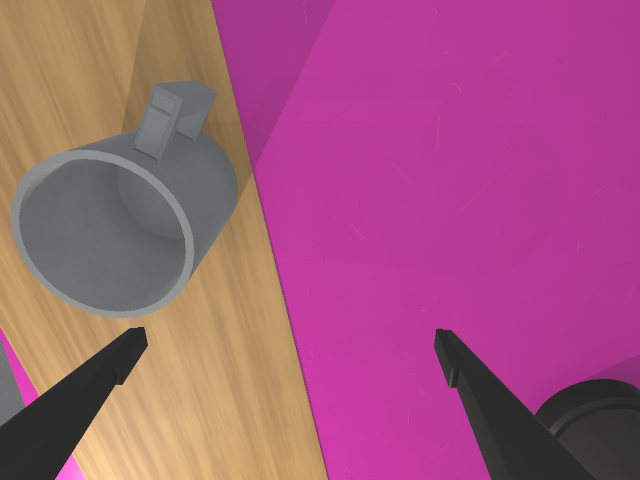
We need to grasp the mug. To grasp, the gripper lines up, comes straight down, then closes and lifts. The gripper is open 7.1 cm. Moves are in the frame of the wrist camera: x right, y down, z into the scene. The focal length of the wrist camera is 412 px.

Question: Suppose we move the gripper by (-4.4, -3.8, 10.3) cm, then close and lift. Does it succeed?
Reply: Yes

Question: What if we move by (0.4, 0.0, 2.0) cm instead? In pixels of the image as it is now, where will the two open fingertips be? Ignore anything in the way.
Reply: (188, 320) and (429, 321)

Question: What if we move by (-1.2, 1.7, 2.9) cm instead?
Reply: (148, 368) and (371, 370)

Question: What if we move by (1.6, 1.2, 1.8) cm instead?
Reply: (225, 362) and (471, 364)

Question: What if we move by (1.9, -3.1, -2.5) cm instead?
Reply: (189, 202) and (574, 201)
